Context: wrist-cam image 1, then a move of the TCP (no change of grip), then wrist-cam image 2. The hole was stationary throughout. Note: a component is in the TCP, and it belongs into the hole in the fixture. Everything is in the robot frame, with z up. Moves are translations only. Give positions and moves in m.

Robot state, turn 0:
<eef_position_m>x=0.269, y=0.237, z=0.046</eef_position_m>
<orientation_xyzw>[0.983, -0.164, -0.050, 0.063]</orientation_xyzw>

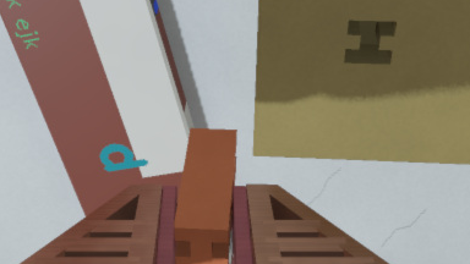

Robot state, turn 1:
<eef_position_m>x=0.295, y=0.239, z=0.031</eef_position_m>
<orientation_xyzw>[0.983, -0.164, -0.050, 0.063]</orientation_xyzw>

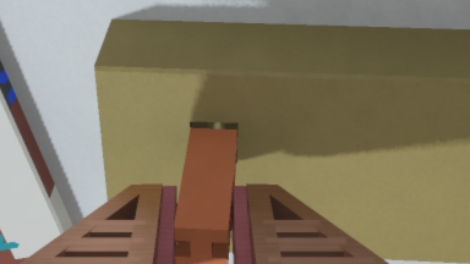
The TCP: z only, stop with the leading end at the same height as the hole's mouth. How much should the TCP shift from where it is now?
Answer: x=0.000, y=0.000, z=-0.002
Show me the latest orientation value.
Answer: [0.983, -0.164, -0.050, 0.063]
